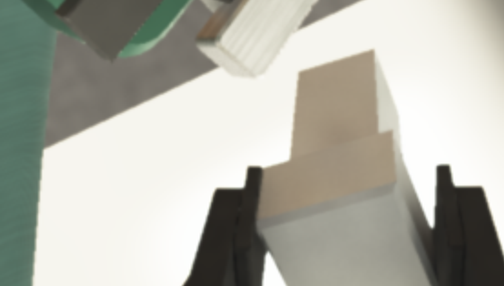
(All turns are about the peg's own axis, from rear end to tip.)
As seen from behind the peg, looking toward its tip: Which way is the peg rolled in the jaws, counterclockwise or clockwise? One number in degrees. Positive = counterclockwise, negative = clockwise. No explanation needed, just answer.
+19
